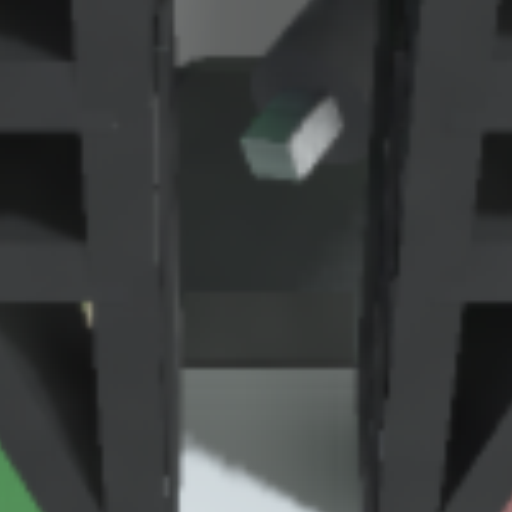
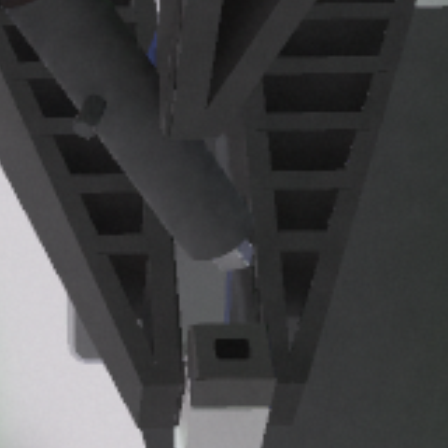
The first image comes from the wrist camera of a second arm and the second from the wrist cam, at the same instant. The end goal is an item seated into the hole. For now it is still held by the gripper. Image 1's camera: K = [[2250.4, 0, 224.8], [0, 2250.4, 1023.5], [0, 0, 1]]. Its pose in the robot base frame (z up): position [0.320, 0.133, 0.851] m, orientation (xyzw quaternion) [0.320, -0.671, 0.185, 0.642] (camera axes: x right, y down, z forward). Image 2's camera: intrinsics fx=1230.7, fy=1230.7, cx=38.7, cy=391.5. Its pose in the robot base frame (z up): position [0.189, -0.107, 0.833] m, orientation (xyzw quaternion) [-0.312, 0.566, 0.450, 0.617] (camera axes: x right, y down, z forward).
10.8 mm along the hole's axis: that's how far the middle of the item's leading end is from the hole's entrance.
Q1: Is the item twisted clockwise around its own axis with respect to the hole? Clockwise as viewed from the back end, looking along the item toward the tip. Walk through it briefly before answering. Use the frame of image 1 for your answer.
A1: Across its tip, its midline runs from (263, 140) to (277, 179)
Matched to the hole, that would run from (270, 142) to (270, 177)
So it's rolled about 21° clockwise
Answer: Yes

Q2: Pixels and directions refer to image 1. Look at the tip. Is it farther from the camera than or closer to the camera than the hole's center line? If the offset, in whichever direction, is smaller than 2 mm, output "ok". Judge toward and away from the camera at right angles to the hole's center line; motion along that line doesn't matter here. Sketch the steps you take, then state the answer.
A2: Tip at (270, 160), hole at (266, 344)
Gap along the axis ≈ 10.8 mm
Pushed straight in, it lands at (272, 293)
Its miss has a component of 51.3 px closer to the camera
Scale that way ≈ 13.92 px/mm
Offset = 51.3 / 13.92 = 3.7 mm
Answer: Closer

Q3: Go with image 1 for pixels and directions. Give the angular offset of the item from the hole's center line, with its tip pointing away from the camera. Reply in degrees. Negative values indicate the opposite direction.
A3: +6

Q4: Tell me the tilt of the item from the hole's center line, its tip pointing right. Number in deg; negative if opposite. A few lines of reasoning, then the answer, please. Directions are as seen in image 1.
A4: Tip at (270, 160)
10 mm back along its center line: (360, 48)
If it were straight, that would be at (268, 46)
The difference has a component of 91.6 px right
At about 16.97 px/mm, that's 91.6 / 16.97 = 5.4 mm
Its back end leans asin(5.4 / 10) = 33° that way, so its tip points left
Answer: -33

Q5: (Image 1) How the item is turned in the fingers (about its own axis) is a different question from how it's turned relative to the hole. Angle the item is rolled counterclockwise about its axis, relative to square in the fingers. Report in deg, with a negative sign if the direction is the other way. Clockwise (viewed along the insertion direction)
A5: -23

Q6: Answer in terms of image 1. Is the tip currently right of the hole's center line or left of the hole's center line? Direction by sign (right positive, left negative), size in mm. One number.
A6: +0.4
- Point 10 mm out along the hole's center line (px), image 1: (264, 222)
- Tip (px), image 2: (237, 260)
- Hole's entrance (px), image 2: (232, 348)
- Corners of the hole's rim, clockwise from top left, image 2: (213, 338), (248, 338), (251, 359), (216, 359)
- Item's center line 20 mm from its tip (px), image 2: (146, 131)
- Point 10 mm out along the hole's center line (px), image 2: (243, 291)
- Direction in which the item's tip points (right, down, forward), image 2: [0.55, 0.58, 0.61]
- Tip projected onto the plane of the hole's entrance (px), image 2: (226, 324)

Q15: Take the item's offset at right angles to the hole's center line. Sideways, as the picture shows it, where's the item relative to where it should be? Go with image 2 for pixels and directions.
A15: Too far left

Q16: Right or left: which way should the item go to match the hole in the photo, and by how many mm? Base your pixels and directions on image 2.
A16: Right, 1.1 mm
